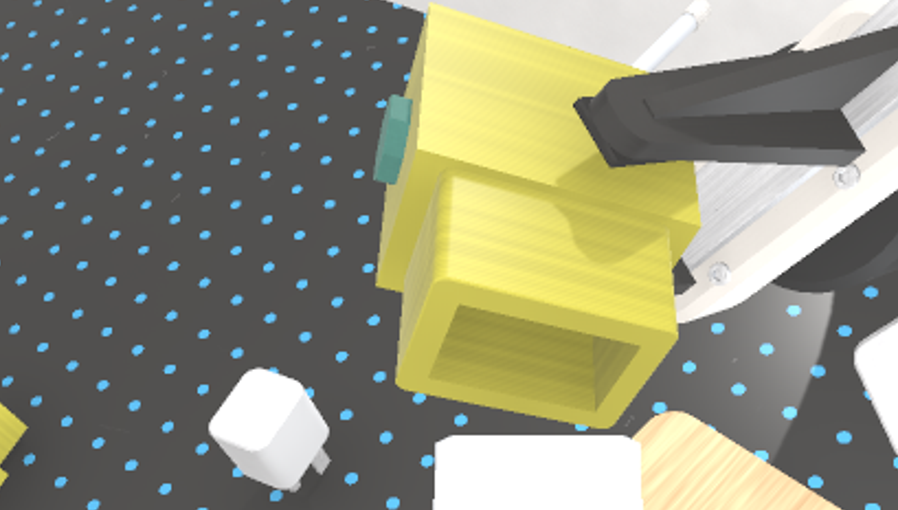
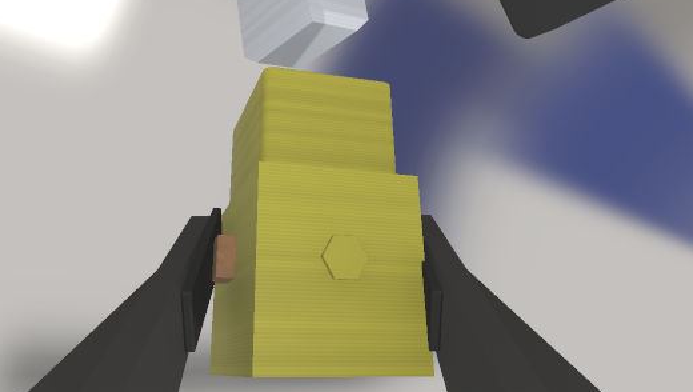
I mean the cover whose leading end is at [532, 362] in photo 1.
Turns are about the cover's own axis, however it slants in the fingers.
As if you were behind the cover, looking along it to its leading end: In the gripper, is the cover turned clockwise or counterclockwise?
Clockwise
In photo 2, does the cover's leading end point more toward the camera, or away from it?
Away
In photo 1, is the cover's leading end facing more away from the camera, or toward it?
Toward
